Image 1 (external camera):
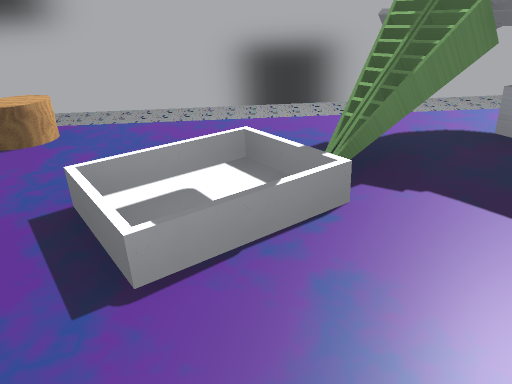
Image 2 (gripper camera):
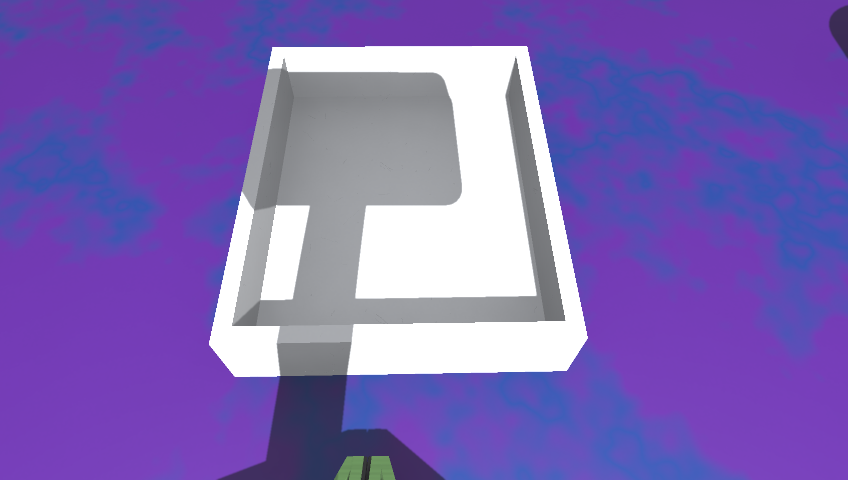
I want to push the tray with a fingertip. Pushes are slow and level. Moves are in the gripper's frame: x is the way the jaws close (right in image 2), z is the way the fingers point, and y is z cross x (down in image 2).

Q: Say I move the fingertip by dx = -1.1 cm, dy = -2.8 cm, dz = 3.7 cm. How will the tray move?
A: It slides, and turns clockwise by about 10° (seen from above).

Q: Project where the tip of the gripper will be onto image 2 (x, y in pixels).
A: (334, 277)

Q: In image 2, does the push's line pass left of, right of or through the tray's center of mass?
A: Left of it

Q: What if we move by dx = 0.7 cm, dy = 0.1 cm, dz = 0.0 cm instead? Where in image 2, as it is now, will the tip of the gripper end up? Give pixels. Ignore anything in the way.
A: (400, 472)
